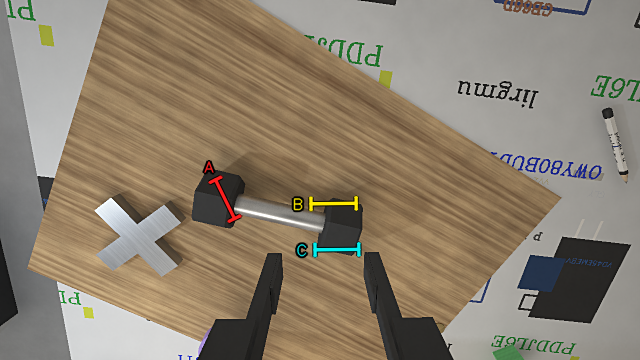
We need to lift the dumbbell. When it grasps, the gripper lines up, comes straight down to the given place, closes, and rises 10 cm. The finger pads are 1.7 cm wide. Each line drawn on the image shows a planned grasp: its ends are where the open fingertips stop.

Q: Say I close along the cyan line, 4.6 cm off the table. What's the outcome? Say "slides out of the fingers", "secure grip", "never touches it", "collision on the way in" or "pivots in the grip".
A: slides out of the fingers
